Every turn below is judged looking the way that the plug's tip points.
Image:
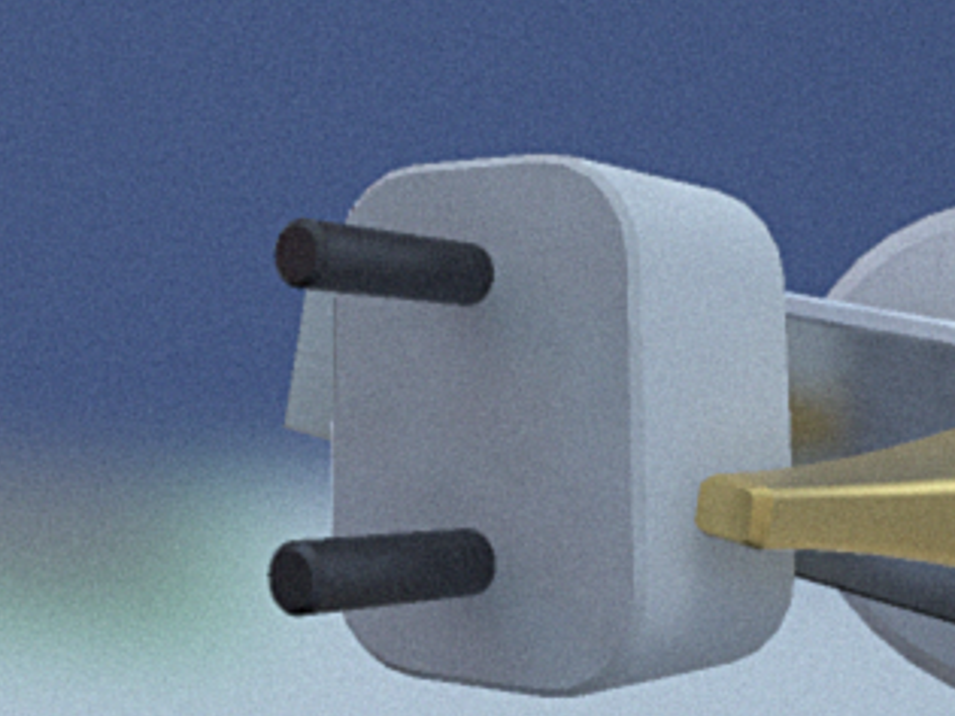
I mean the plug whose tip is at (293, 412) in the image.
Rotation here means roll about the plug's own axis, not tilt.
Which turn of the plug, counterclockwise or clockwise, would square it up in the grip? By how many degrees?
Counterclockwise, 11°
